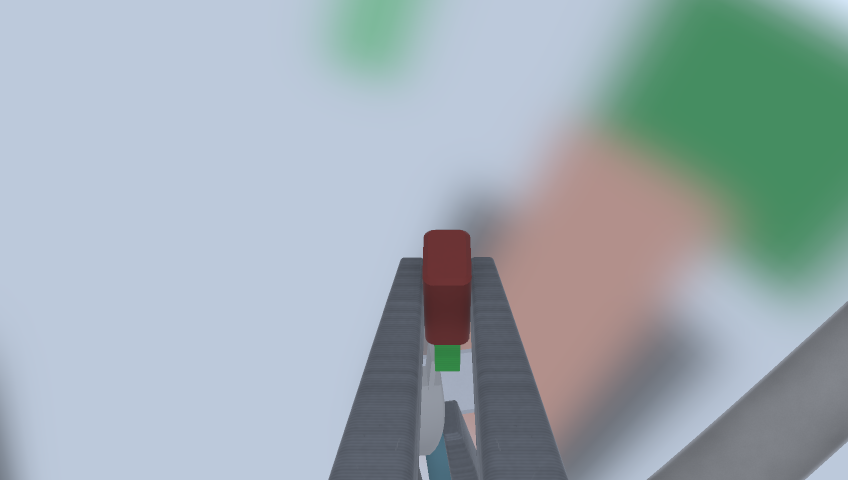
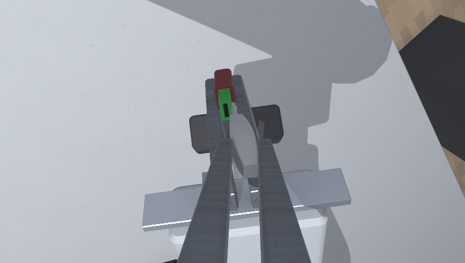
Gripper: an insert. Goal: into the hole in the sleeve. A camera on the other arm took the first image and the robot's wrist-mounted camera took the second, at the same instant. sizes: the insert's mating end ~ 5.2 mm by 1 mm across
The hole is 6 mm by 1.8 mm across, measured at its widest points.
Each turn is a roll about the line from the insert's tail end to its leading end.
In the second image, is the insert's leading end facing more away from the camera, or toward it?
away
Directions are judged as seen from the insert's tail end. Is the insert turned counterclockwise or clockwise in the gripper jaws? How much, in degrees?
0°
